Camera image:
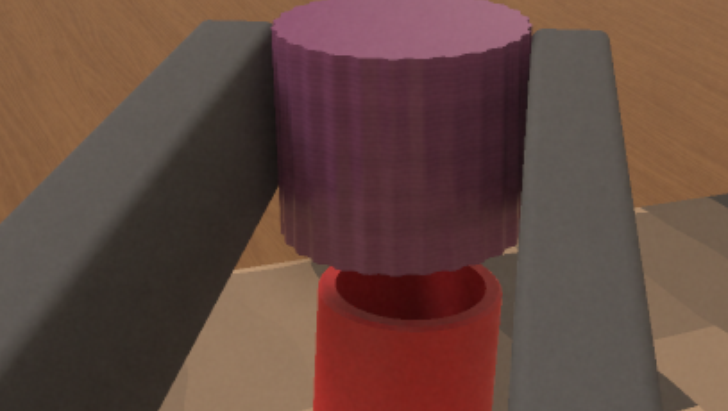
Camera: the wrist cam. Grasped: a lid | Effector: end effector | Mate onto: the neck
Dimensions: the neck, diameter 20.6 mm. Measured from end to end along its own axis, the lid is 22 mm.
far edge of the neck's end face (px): (413, 246)
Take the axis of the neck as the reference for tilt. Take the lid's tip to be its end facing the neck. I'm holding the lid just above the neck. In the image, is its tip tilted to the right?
Yes
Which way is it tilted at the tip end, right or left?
right
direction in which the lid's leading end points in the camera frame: [-0.04, 0.95, 0.32]
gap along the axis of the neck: 10.0 mm
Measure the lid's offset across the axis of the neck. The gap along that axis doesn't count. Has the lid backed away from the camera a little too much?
No
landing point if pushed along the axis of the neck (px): (400, 306)
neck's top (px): (411, 283)
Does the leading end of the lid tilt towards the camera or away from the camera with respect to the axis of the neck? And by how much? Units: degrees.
0°
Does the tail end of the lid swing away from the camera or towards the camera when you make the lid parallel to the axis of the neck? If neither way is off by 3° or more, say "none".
none
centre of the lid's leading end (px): (406, 221)
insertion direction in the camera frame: [-0.10, 0.94, 0.31]
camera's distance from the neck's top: 15.0 cm
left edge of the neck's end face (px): (322, 280)
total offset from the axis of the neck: 5.5 mm
